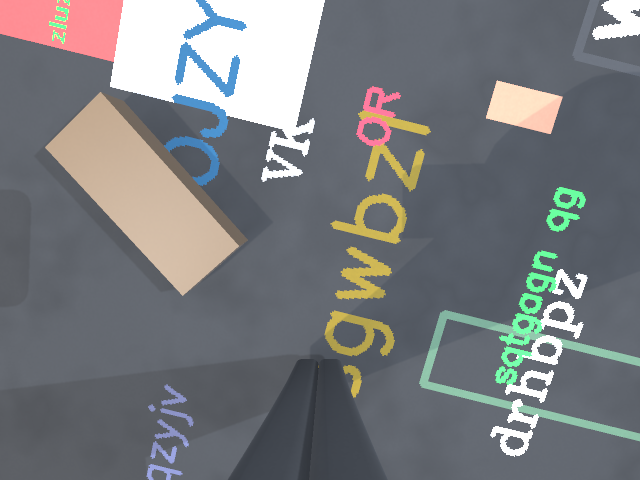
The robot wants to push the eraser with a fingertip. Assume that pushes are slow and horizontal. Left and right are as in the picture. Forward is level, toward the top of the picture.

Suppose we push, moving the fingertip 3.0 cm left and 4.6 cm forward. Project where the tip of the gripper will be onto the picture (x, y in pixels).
(214, 220)

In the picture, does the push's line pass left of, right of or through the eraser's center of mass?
Right of it

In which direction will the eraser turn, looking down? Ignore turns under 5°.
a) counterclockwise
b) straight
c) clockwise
a
